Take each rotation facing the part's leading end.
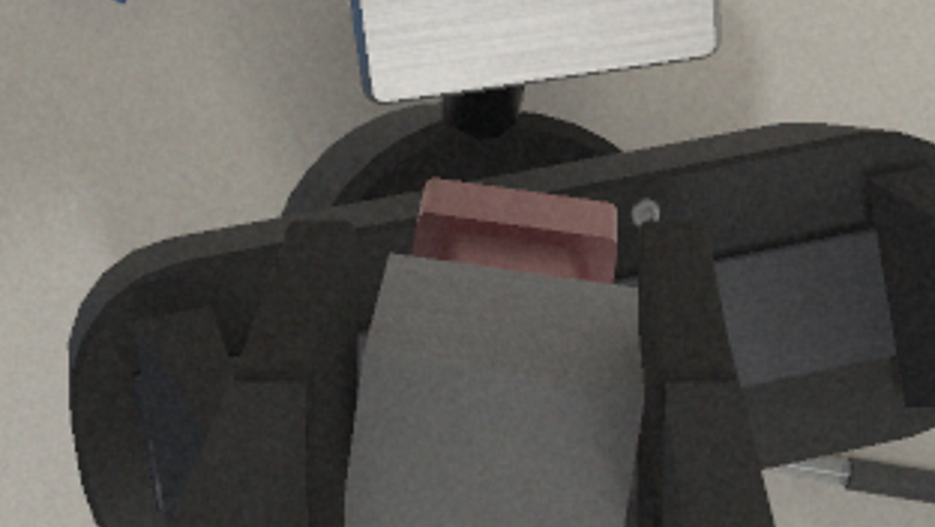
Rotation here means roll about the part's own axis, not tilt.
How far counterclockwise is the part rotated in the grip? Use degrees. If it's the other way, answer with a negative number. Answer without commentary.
8

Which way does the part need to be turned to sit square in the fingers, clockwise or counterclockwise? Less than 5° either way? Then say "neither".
clockwise
